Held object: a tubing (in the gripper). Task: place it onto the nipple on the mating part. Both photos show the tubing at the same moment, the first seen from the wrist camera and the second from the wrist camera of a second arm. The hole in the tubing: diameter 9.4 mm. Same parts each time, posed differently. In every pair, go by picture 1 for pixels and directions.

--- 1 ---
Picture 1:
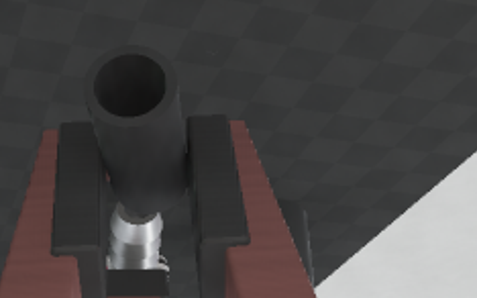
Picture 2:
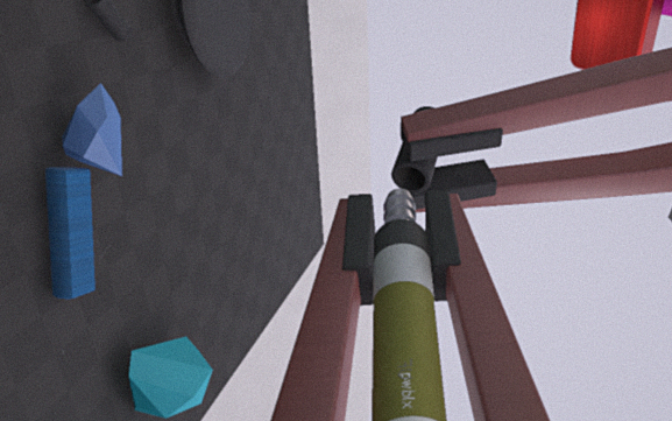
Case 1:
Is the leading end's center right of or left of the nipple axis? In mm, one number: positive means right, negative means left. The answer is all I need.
1.6
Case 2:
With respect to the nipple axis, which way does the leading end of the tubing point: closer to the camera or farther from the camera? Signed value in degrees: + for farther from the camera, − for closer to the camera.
16
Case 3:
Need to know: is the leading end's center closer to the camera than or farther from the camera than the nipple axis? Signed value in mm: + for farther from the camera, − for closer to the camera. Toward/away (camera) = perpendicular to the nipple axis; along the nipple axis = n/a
-3.6
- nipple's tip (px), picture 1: (137, 208)
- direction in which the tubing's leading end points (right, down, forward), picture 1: [0.05, 0.41, 0.91]
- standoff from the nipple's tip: 11.9 mm

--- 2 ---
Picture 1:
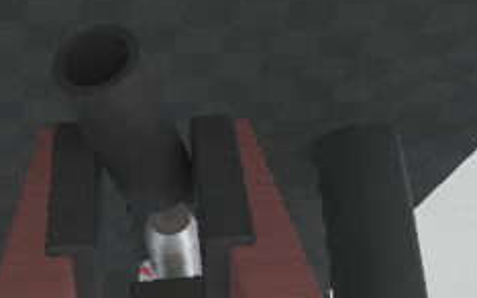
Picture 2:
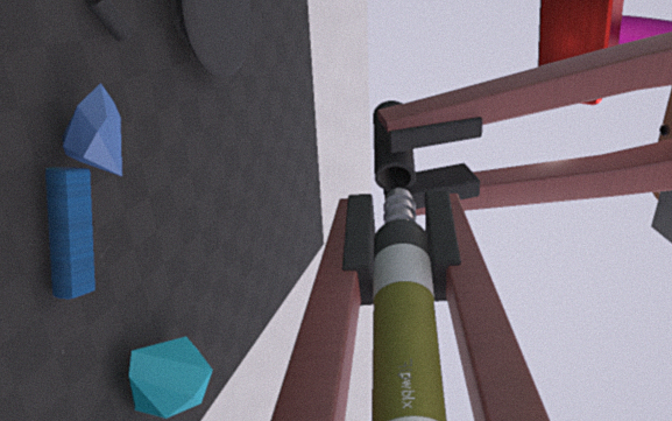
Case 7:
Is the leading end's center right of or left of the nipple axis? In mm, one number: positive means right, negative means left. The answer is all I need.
-1.0
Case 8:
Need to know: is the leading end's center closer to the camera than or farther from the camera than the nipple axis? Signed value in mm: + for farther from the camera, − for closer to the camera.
0.9
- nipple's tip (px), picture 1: (169, 217)
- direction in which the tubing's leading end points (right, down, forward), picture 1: [0.26, 0.55, 0.79]
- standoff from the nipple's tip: 9.0 mm

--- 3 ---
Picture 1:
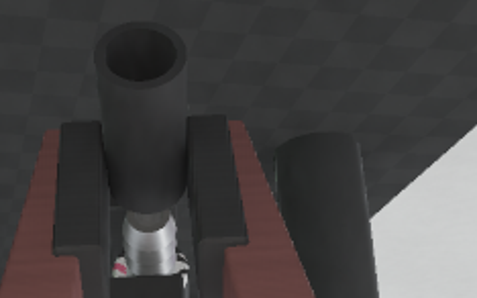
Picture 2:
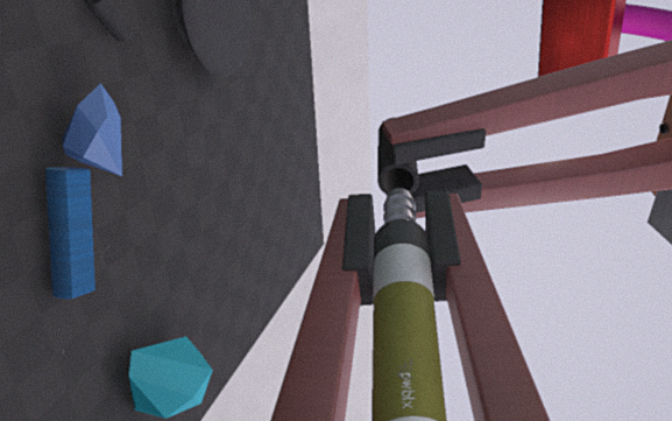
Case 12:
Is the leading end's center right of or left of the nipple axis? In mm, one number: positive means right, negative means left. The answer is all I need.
0.1
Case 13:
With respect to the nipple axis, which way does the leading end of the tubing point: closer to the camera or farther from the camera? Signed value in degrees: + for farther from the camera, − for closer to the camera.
0
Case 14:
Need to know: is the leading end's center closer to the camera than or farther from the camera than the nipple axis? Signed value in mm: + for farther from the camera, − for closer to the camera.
0.0
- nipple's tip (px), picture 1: (148, 214)
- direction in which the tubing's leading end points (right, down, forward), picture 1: [-0.01, 0.57, 0.82]
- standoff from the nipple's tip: 9.0 mm

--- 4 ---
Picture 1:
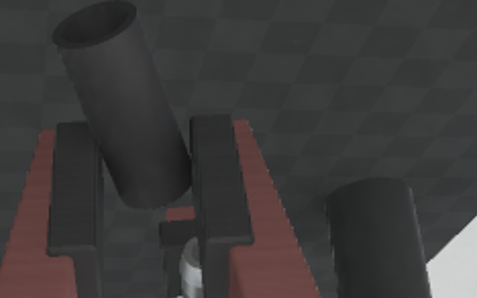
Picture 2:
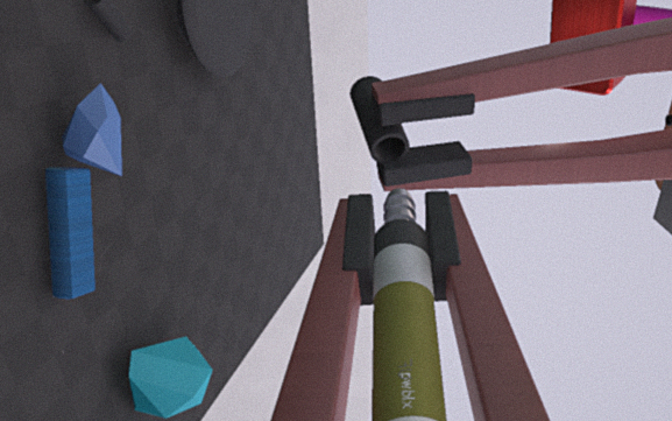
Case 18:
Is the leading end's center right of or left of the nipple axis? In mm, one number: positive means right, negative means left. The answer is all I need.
-6.3
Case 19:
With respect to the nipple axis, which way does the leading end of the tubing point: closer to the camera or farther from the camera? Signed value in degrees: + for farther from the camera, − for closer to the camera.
-14
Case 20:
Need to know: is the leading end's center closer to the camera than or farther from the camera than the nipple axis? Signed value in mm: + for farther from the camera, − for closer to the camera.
2.1
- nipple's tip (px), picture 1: (204, 251)
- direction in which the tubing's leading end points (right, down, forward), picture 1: [0.28, 0.75, 0.60]
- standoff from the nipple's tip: 16.4 mm

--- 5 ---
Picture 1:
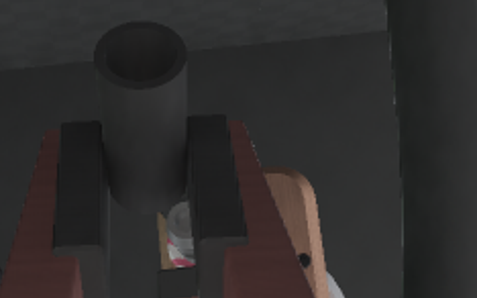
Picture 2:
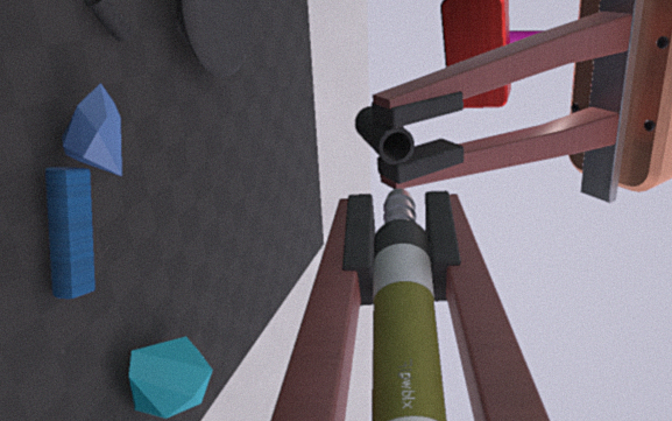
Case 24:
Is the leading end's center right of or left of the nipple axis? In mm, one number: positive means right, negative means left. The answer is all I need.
-2.1
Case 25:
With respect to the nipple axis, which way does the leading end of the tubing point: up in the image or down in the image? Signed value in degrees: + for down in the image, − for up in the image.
19
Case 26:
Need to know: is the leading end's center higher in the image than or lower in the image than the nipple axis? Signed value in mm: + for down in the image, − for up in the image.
0.3
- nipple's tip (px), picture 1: (186, 220)
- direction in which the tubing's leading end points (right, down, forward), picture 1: [-0.01, 0.57, 0.82]
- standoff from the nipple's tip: 25.4 mm
